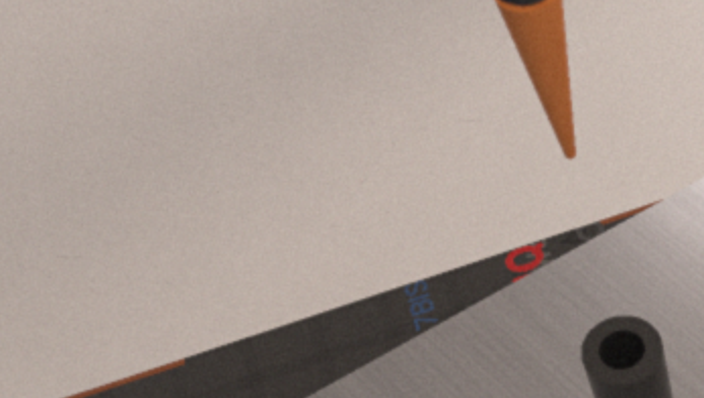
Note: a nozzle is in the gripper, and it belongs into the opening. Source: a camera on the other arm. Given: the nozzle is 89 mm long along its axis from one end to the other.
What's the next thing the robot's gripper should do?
It's lined up and straight, so guide it straight in.
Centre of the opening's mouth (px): (621, 349)
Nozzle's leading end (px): (570, 154)
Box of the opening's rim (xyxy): [598, 330, 644, 369]
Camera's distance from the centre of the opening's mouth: 22.7 cm
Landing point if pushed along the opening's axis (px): (621, 349)
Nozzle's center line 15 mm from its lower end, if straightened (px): (552, 84)
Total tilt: 0 deg
